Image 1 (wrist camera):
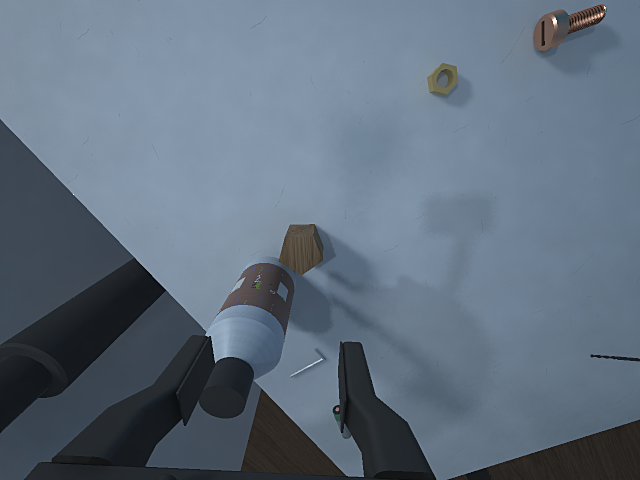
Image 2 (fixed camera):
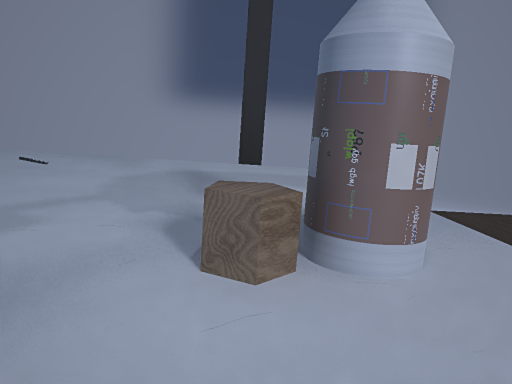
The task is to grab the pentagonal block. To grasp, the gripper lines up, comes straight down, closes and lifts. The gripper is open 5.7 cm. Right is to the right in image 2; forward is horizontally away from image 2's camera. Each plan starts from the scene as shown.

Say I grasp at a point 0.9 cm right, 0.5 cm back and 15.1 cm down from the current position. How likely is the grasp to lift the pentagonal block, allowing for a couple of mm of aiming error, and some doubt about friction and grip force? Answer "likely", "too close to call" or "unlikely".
too close to call

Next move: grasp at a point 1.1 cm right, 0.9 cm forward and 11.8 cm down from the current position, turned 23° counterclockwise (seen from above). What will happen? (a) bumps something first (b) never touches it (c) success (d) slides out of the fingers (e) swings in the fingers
a

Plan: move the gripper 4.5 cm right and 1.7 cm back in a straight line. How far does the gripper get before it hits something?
All the way

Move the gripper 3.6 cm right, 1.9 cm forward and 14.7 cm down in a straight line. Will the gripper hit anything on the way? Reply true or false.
true

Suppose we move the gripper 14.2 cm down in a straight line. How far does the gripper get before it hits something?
All the way
